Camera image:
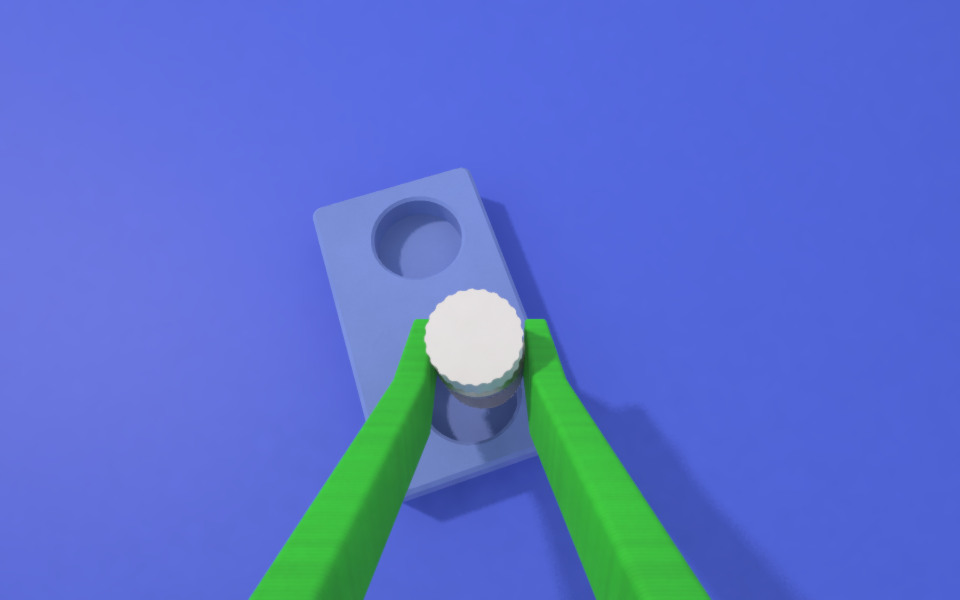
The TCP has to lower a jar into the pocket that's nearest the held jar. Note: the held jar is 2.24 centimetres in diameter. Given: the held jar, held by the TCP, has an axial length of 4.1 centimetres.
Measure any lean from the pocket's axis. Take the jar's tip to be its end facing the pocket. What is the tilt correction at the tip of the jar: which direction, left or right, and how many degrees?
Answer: Left, 2.9°
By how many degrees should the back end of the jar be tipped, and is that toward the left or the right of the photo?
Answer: 2.9°, toward the right.
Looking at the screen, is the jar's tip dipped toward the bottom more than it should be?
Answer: No
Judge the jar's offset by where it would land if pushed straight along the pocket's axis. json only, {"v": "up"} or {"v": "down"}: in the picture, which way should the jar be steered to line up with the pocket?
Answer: {"v": "down"}
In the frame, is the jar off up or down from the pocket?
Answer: up
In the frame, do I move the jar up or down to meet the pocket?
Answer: down
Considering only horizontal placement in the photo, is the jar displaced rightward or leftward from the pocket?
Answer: It's displaced rightward.
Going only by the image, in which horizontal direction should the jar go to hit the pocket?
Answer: Leftward
